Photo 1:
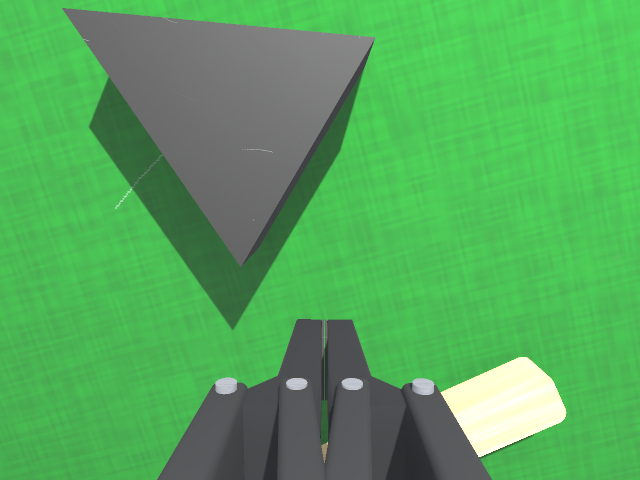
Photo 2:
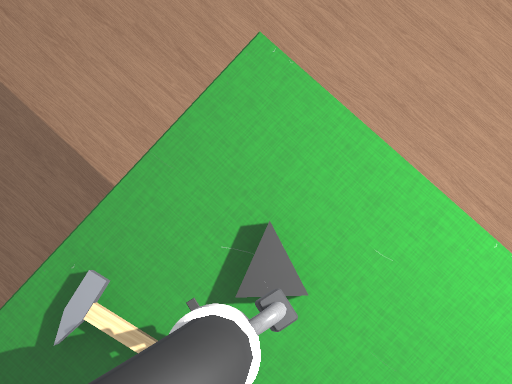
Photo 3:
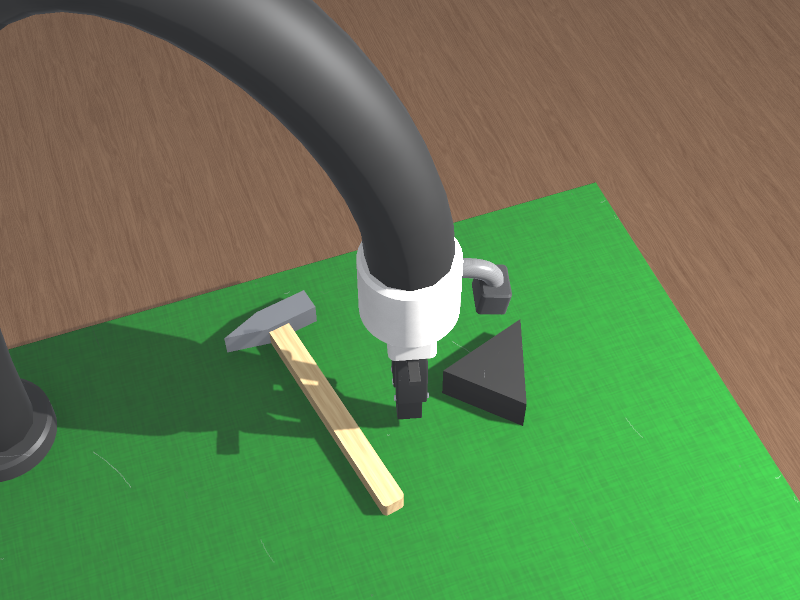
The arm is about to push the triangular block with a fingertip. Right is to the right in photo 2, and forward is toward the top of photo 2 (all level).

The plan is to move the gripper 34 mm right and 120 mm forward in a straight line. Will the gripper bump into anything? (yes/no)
yes
